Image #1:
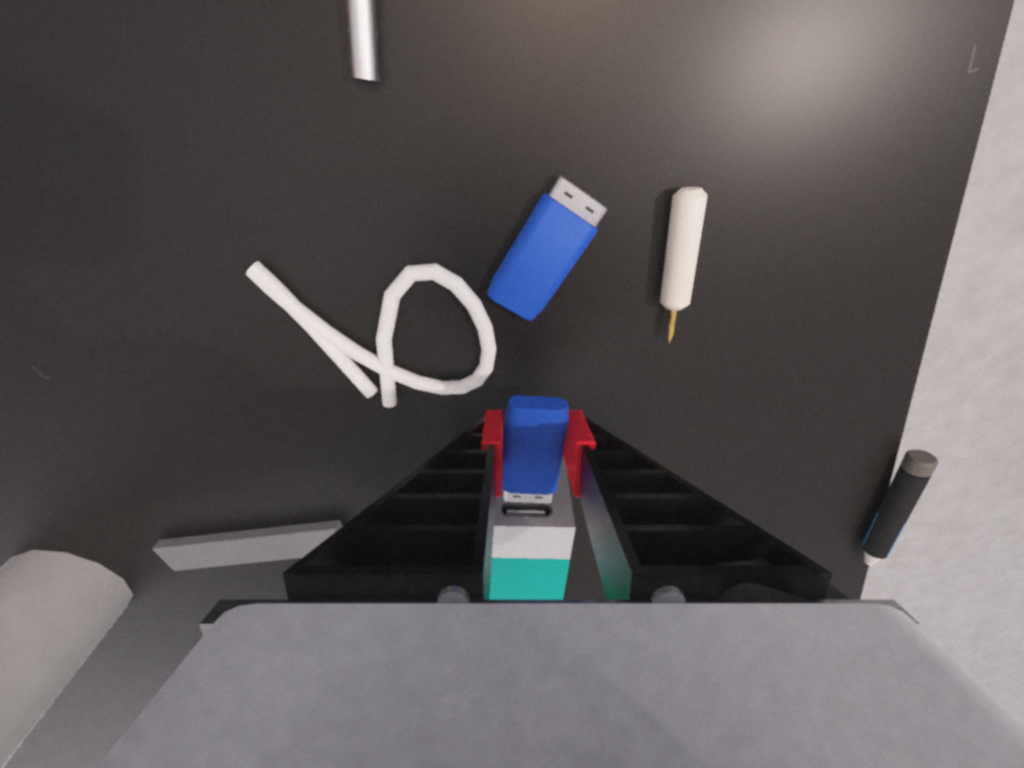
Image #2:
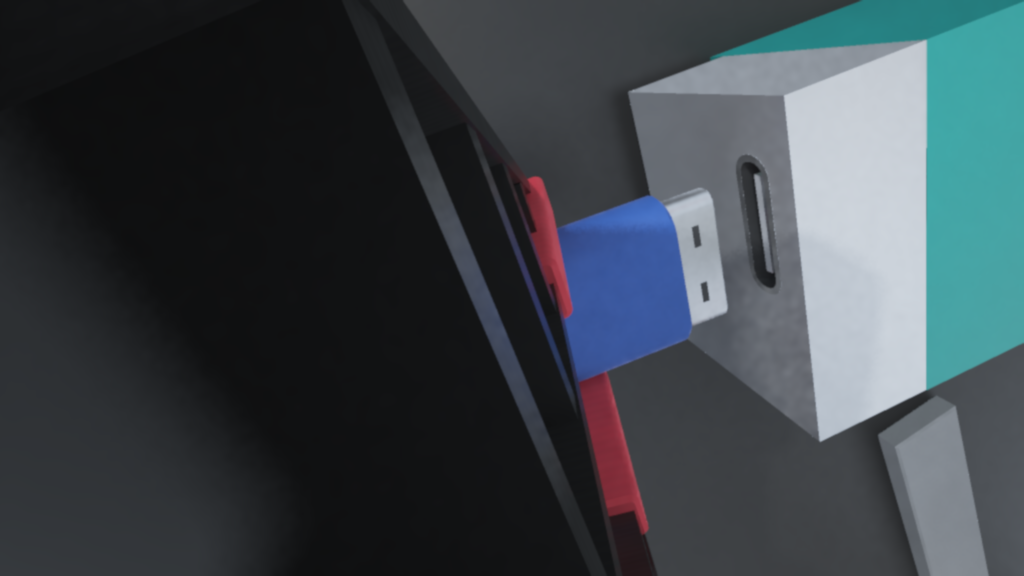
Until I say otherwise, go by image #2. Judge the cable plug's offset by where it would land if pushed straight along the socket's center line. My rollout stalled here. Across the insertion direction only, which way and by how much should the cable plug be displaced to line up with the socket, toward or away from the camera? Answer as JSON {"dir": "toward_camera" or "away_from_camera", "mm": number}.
{"dir": "away_from_camera", "mm": 1}
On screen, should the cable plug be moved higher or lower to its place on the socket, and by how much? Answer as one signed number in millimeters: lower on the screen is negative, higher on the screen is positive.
+1 mm
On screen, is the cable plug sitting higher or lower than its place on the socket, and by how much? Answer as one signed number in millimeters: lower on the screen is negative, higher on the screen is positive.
-1 mm
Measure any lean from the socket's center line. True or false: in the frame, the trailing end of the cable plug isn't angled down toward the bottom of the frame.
True
